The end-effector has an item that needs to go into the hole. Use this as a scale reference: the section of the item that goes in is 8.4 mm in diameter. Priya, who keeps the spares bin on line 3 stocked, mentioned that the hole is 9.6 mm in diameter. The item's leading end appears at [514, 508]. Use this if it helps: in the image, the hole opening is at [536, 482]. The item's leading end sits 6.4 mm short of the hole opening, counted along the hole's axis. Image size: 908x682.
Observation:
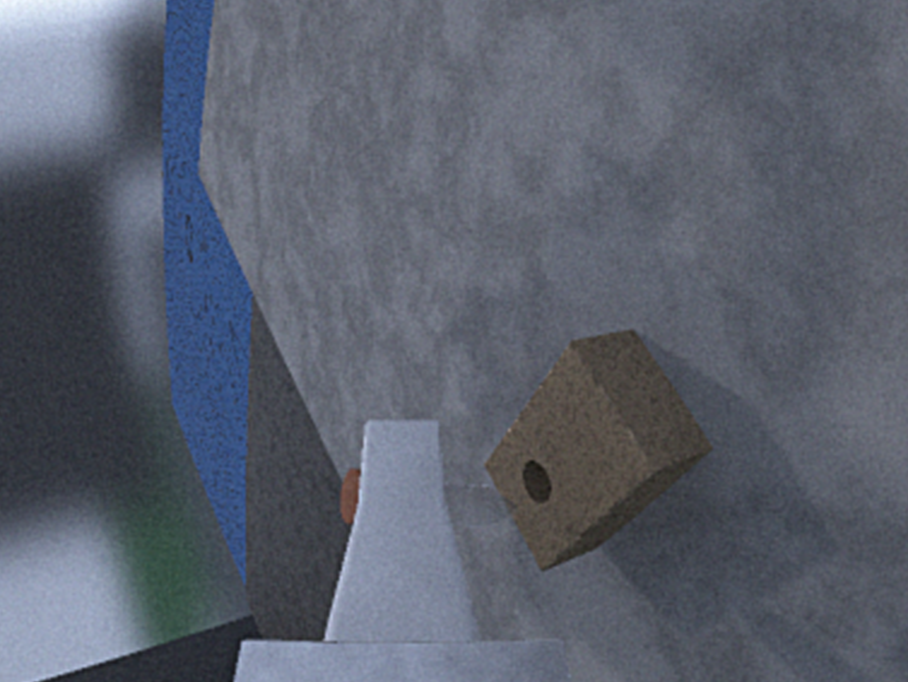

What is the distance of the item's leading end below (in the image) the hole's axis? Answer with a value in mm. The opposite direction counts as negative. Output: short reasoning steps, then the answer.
Tip at [514, 508], hole at [536, 482]
Gap along the axis ≈ 6.4 mm
Pushed straight in, it lands at [538, 500]
Its miss has a component of 17.8 px toward the bottom of the picture
Scale that way ≈ 4.64 px/mm
Offset = 17.8 / 4.64 = 3.8 mm
So: +3.8

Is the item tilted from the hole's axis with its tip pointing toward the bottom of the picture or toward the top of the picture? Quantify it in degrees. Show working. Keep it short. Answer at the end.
Tip at [514, 508]
30 mm back along its center line: [386, 499]
If it were straight, that would be at [390, 551]
The difference has a component of 50.9 px toward the top of the picture
At about 5.23 px/mm, that's 50.9 / 5.23 = 9.7 mm
Its rear end leans asin(9.7 / 30) = 19° that way, so its tip points toward the bottom of the picture
So: Down, 19°

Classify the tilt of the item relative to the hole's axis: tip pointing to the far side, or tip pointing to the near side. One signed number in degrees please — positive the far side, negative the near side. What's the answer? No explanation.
+4

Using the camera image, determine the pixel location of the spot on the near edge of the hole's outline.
[549, 477]

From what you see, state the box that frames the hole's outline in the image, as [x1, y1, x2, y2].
[522, 460, 551, 503]

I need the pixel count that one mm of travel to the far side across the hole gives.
2.7

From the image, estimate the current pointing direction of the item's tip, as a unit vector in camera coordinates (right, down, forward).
[0.89, 0.09, 0.44]

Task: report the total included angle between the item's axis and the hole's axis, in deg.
19°
